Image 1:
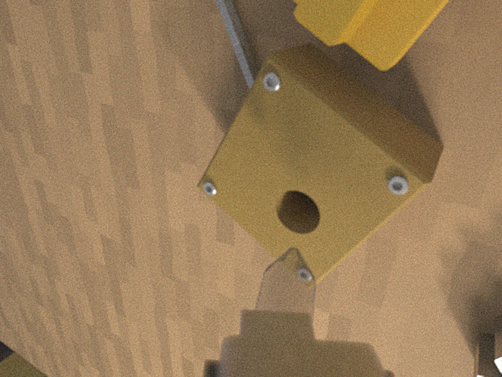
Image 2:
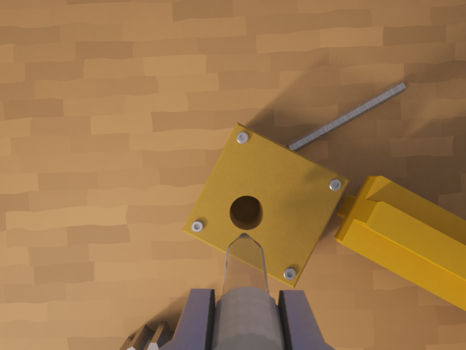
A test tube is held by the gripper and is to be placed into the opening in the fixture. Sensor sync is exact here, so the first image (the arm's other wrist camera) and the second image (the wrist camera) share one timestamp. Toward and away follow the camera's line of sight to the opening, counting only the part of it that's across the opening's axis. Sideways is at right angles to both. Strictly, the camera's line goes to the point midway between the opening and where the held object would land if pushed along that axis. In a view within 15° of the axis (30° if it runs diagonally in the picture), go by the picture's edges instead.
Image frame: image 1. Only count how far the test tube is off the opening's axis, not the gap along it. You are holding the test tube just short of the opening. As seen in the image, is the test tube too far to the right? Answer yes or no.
Yes
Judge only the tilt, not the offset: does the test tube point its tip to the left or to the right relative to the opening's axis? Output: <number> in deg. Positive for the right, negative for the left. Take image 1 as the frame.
-17
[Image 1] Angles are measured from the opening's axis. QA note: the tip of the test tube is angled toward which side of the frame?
Left
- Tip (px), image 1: (293, 252)
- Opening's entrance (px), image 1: (297, 212)
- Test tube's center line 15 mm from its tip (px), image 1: (287, 289)
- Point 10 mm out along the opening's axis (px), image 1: (283, 227)
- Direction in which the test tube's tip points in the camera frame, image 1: [0.20, -0.47, 0.86]
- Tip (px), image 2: (244, 236)
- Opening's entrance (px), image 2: (246, 212)
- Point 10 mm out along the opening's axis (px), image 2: (247, 216)
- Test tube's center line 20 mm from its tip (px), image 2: (245, 270)
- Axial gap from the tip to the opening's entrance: 17 mm
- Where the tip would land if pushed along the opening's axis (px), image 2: (243, 228)
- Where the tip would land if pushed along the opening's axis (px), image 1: (316, 223)
